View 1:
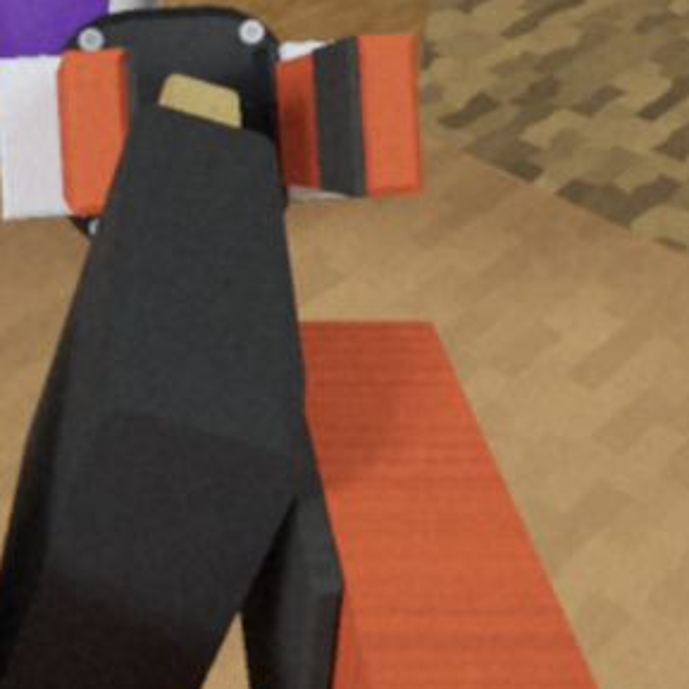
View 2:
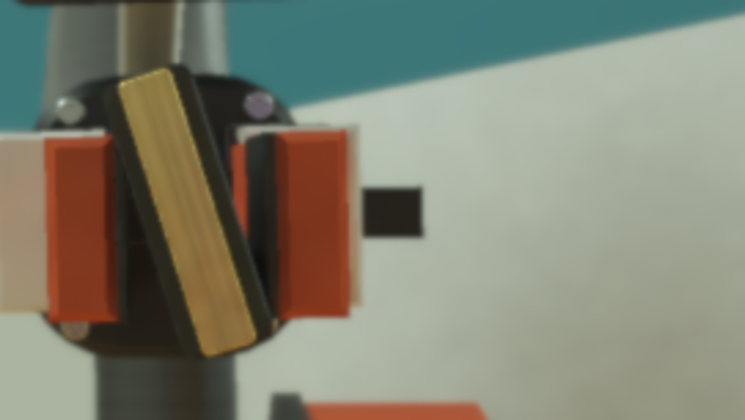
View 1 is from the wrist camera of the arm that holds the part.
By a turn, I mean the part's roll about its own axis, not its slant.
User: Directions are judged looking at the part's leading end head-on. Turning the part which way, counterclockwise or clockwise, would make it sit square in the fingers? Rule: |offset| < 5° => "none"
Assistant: clockwise
